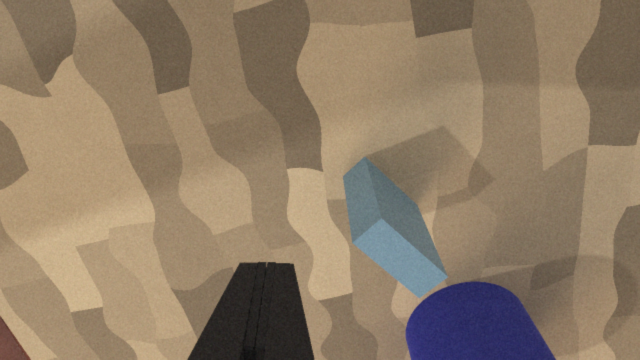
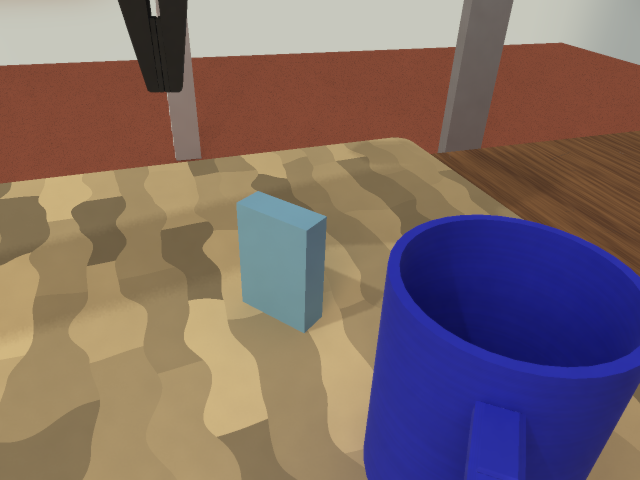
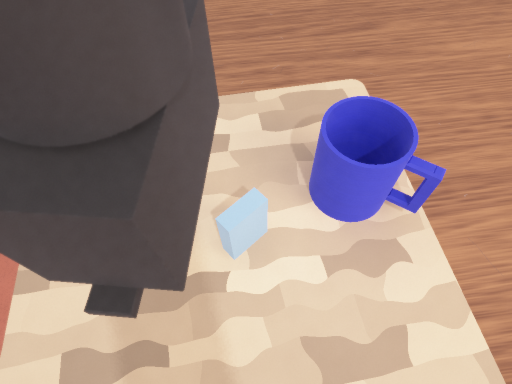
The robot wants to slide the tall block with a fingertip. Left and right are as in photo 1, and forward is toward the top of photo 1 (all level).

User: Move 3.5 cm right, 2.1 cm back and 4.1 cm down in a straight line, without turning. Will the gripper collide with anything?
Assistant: No
